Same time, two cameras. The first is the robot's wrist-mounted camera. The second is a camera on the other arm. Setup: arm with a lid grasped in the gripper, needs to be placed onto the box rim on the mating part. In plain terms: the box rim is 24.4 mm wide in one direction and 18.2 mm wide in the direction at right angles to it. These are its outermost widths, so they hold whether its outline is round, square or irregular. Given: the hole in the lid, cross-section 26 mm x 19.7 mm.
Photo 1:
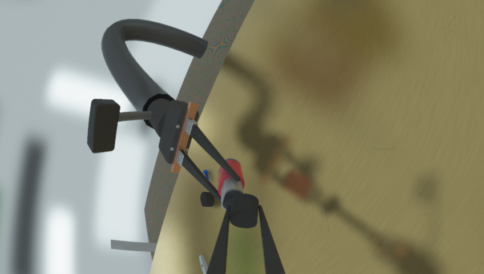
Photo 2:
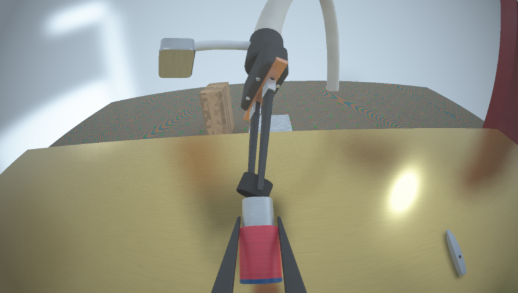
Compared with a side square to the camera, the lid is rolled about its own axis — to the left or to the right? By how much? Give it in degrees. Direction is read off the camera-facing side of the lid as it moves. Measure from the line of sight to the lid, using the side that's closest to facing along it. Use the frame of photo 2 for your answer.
12° right

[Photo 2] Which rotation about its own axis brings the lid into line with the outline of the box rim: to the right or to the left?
Left

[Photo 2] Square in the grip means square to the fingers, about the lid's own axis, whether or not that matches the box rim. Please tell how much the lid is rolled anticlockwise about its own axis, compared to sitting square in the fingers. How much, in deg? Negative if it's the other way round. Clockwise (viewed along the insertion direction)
1

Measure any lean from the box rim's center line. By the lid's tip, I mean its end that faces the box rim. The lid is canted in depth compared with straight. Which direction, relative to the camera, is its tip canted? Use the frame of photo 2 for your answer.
Away from the camera

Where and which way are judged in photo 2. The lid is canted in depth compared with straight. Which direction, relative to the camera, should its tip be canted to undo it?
Toward the camera

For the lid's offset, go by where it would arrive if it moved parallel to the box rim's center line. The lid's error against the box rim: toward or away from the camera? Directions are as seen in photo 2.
Away

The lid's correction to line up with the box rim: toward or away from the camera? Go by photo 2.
Toward
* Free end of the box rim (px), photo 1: [232, 200]
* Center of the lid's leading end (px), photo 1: [245, 203]
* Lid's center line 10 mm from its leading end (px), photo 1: [244, 213]
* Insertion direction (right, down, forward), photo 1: [-0.10, -0.25, 0.96]
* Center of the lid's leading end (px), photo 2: [251, 196]
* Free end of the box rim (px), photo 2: [257, 200]
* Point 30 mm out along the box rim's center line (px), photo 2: [255, 168]
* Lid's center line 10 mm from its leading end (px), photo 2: [255, 186]
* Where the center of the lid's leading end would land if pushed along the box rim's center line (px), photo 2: [251, 204]
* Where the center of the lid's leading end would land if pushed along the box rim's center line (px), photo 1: [244, 198]

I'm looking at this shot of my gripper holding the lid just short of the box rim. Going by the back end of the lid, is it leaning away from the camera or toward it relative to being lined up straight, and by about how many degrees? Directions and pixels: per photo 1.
Away from the camera, 20°

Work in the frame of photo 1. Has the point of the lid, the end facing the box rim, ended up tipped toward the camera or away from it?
Toward the camera

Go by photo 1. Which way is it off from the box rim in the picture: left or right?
Right

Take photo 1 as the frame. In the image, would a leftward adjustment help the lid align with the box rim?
Yes
